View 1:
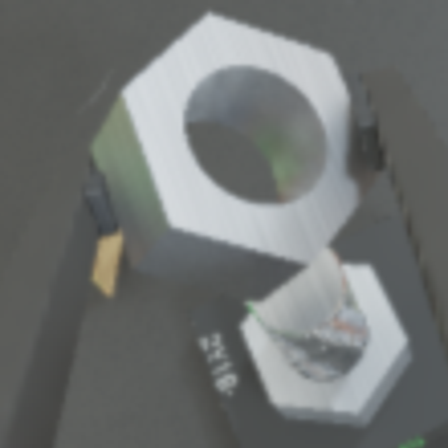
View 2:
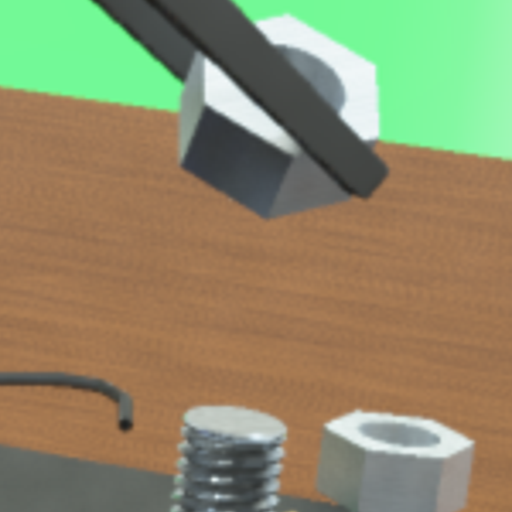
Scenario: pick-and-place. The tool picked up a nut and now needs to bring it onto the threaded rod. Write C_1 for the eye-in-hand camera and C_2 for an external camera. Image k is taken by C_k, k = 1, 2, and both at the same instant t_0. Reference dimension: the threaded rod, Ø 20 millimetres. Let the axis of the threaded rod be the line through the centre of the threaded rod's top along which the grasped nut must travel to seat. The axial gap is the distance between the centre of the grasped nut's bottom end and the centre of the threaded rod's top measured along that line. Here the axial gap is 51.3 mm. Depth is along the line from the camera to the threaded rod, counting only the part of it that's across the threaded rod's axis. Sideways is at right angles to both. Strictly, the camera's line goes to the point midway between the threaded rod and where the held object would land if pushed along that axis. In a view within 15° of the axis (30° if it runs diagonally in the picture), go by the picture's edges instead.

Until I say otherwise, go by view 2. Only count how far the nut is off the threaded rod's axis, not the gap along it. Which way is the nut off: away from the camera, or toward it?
away
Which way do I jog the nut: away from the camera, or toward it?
toward
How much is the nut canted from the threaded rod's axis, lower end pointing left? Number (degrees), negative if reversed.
11.6
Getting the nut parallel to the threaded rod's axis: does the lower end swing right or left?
right
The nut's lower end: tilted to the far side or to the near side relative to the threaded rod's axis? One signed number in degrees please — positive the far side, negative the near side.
31.6
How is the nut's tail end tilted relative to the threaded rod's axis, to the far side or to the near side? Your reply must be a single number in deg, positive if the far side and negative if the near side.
-31.6
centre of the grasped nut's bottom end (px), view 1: (213, 184)
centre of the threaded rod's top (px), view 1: (294, 284)
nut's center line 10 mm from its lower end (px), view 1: (238, 155)
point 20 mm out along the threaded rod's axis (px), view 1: (276, 250)
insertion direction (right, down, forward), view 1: [0.21, 0.47, 0.86]
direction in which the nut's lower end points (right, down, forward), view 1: [-0.36, 0.48, 0.80]
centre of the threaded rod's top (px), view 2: (235, 420)
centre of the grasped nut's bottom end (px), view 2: (263, 149)
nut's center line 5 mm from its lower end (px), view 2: (271, 130)
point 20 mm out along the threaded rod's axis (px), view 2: (248, 317)
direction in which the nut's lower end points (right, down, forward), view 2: [-0.17, 0.66, 0.73]
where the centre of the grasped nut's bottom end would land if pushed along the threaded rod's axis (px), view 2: (229, 414)
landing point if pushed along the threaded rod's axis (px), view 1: (275, 286)
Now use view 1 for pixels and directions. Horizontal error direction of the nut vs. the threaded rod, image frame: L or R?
L
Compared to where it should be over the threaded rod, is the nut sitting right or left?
left
